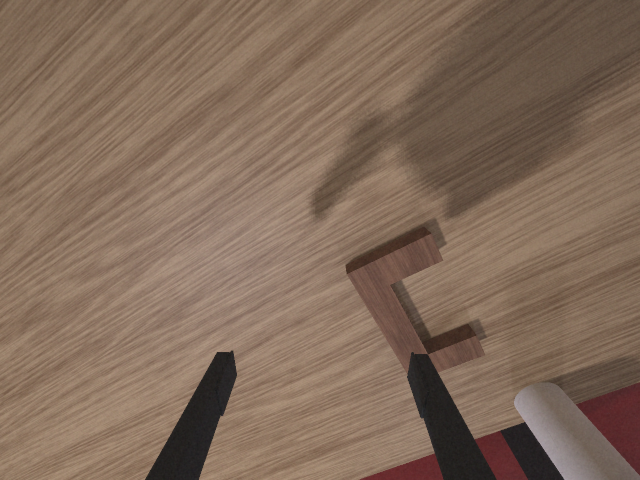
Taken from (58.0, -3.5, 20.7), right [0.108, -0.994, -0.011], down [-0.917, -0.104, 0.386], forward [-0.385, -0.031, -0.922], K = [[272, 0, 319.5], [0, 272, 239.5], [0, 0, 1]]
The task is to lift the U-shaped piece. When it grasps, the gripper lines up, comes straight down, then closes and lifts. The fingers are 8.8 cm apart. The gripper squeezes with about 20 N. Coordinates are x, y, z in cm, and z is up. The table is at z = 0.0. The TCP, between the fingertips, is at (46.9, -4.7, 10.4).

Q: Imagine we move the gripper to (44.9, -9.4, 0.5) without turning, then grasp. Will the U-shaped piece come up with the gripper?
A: Yes

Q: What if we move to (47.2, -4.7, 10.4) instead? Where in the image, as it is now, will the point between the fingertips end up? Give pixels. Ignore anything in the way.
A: (322, 359)

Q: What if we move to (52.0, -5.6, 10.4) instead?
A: (355, 279)

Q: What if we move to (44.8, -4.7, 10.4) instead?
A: (317, 393)

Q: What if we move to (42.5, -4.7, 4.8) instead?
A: (315, 346)

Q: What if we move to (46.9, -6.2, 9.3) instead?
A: (349, 349)

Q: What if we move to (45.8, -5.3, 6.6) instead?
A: (329, 330)

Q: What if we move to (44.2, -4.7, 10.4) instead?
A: (316, 401)

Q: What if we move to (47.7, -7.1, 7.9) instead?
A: (364, 323)
